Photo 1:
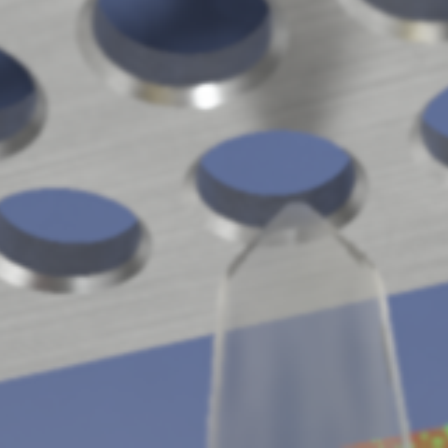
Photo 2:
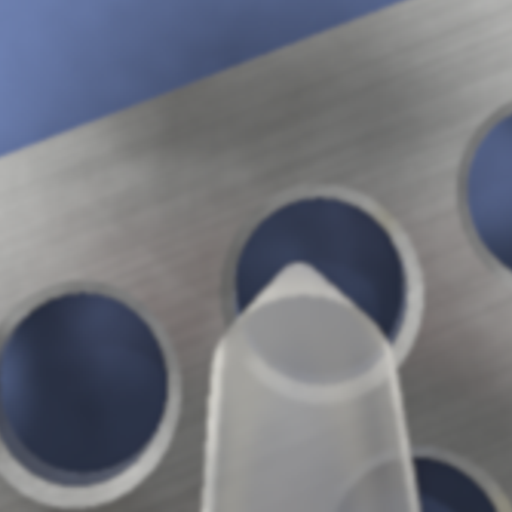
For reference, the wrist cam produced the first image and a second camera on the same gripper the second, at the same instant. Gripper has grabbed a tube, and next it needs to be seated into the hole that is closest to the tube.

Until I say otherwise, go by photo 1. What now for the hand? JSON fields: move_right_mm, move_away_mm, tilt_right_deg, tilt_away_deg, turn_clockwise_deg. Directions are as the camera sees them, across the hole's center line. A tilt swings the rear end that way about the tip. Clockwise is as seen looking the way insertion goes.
{"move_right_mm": -1.5, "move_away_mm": -0.9, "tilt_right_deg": 0, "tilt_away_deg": 24, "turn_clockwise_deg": 0}
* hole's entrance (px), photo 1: (275, 191)
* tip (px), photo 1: (297, 219)
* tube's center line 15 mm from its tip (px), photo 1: (304, 363)
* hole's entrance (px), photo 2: (321, 291)
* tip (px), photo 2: (299, 282)
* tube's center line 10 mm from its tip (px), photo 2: (304, 382)
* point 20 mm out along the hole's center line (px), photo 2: (335, 354)
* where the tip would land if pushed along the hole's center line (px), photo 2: (298, 278)
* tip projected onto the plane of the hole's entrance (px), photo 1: (296, 198)
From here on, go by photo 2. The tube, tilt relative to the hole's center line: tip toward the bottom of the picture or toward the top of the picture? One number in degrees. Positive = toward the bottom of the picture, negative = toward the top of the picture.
-24
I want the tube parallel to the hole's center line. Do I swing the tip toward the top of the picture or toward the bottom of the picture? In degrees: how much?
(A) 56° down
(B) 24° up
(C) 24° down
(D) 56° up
C
